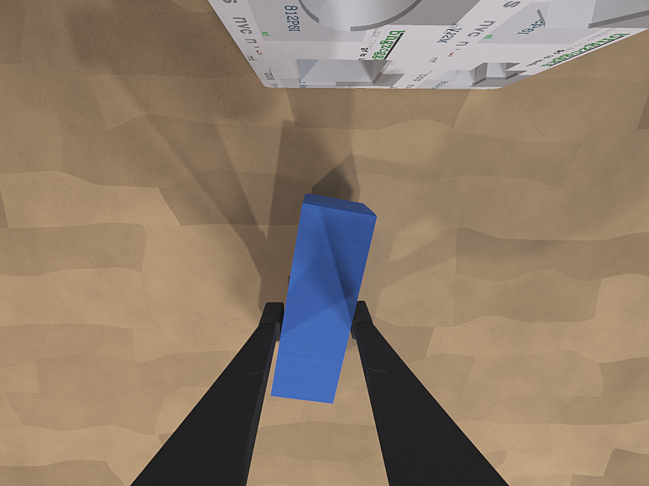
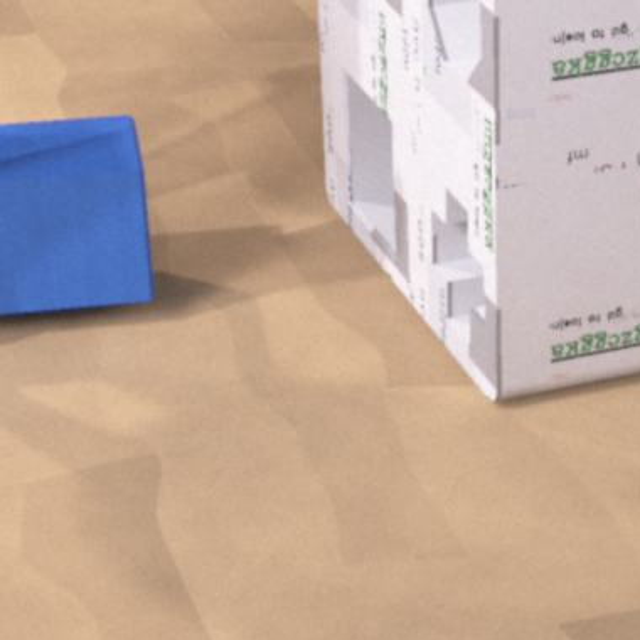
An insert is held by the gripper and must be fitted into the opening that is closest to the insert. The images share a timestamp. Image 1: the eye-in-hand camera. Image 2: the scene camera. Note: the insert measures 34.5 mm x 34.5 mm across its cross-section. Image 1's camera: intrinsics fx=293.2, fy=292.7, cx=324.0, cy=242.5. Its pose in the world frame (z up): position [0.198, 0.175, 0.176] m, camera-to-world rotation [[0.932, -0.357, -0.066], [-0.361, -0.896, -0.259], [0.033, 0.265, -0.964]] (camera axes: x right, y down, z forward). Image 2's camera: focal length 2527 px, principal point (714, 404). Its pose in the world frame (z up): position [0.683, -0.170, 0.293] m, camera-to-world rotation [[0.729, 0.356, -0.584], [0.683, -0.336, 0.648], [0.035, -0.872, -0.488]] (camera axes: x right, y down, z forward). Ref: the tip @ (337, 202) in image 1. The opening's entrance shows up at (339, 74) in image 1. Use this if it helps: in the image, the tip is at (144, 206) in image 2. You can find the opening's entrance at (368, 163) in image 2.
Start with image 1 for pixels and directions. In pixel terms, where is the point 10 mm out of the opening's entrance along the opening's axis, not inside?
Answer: (339, 98)
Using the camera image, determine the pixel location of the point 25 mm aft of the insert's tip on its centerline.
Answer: (328, 248)
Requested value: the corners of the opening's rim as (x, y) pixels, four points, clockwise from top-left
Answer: (295, 60), (389, 60), (372, 84), (300, 84)
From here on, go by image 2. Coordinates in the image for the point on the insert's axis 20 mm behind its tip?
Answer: (61, 212)
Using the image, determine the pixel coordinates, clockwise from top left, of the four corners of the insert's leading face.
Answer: (134, 120), (144, 172), (154, 293), (145, 237)
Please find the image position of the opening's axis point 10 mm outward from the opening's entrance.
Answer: (330, 169)
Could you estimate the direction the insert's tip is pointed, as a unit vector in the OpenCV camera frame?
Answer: [0.96, -0.10, 0.24]
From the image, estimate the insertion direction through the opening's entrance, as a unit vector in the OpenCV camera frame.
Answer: [0.90, -0.18, 0.39]
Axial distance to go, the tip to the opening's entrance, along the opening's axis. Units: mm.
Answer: 57.6 mm
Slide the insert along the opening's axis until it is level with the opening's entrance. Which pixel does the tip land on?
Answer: (368, 171)
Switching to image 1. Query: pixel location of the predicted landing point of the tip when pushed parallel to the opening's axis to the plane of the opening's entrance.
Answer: (339, 75)
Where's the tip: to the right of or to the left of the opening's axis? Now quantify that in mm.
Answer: 0.1 mm left
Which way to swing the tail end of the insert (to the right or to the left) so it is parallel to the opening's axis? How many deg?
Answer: 11° right
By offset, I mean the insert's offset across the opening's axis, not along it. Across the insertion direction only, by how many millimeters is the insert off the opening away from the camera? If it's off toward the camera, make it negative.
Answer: +2.1 mm
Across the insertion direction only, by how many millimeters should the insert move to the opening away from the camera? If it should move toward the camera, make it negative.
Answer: -2.1 mm
